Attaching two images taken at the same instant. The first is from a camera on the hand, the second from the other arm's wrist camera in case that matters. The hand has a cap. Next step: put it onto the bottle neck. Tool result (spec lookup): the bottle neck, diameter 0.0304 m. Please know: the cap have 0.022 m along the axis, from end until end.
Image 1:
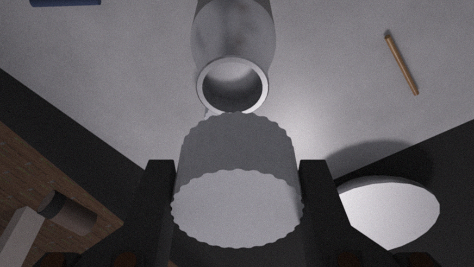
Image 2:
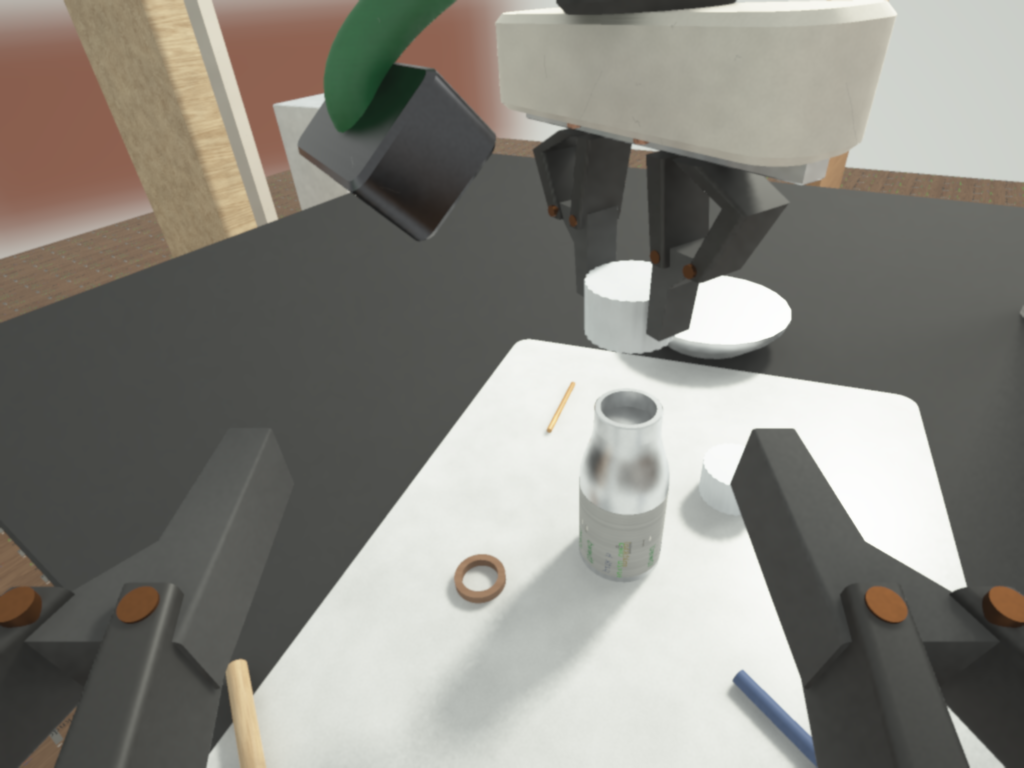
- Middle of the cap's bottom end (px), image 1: (237, 155)
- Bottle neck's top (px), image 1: (232, 89)
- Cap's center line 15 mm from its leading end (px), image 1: (237, 192)
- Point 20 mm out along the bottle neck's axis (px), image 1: (231, 120)
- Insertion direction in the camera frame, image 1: [0.00, -0.67, 0.74]
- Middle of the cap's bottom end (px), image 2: (629, 329)
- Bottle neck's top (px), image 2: (628, 407)
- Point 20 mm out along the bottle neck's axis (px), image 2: (631, 369)
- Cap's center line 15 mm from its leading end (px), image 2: (631, 296)
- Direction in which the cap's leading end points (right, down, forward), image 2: [0.07, 0.81, 0.58]
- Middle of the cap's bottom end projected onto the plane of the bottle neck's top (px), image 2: (624, 405)
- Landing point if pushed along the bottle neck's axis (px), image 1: (237, 87)
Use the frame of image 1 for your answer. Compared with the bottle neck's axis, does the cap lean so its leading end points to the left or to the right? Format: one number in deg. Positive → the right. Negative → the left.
0
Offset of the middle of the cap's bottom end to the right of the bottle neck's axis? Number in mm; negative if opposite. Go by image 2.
-1.8
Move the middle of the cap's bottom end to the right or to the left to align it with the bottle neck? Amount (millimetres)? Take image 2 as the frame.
1.8 mm right
